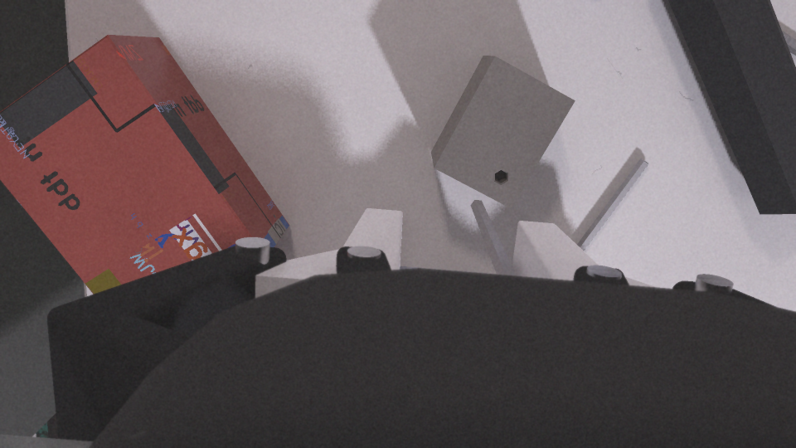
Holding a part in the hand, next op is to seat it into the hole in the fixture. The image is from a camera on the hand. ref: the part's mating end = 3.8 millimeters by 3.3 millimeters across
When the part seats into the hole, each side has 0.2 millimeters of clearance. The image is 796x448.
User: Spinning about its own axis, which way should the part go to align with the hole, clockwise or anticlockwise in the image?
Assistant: It should go clockwise.

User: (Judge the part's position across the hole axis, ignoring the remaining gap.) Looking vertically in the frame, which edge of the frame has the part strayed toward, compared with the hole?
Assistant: The bottom edge

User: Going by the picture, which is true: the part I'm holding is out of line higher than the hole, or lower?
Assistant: lower

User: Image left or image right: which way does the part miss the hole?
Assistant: Image left

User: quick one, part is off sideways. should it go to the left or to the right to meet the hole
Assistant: to the right

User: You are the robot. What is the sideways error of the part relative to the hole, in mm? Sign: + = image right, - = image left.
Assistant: -9.7 mm
